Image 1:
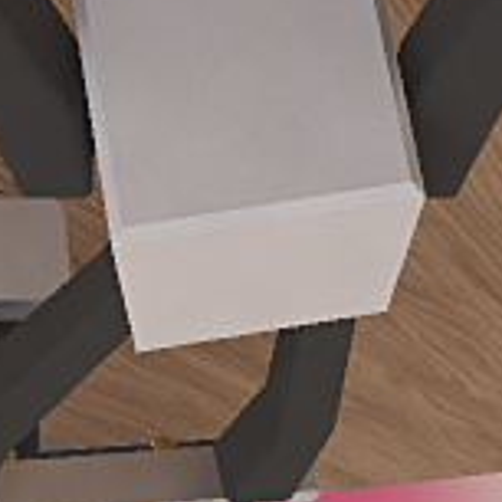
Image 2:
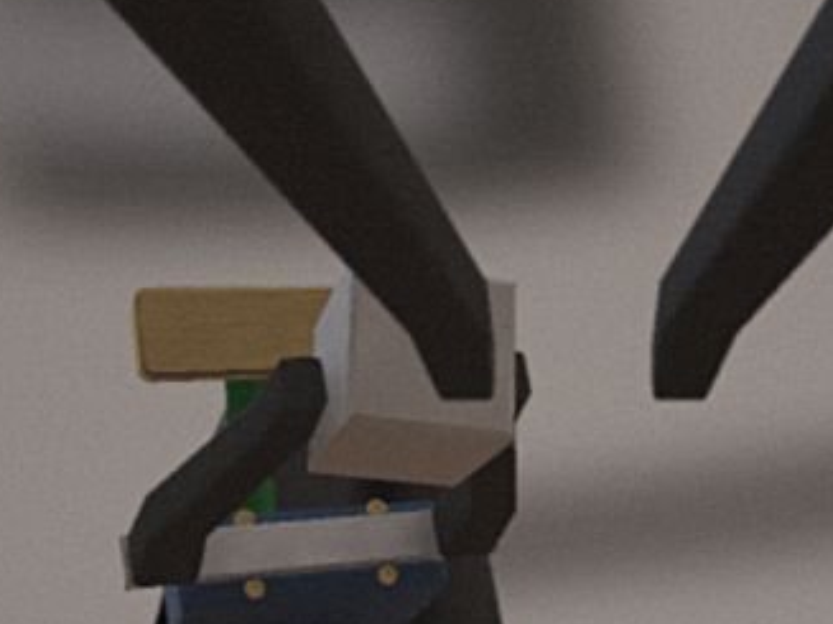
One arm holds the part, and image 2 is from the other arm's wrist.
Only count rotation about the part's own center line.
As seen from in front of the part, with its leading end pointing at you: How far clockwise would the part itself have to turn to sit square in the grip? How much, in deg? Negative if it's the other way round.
-10
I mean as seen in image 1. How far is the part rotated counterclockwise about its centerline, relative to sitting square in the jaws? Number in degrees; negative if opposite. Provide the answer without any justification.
+10
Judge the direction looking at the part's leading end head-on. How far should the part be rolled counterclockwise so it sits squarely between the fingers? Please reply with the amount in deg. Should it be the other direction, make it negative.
+10
